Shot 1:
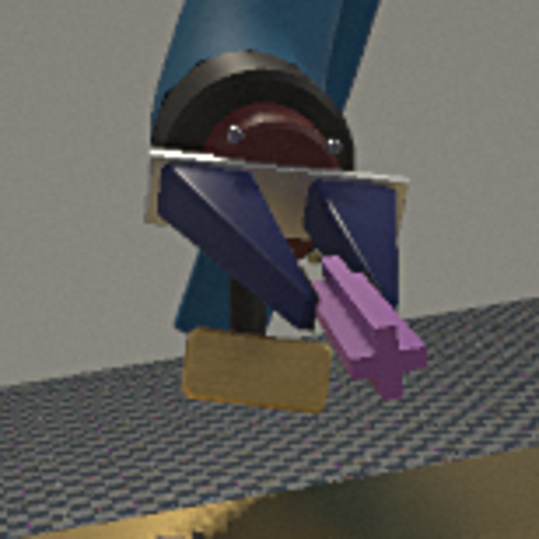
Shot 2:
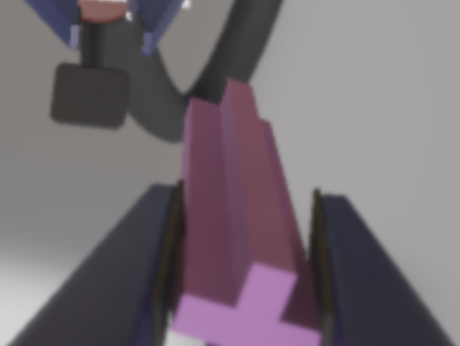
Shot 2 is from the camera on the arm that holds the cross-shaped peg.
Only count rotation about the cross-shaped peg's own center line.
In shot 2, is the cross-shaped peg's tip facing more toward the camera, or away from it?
away

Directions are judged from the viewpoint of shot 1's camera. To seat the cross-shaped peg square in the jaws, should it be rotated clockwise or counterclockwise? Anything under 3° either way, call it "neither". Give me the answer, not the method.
clockwise
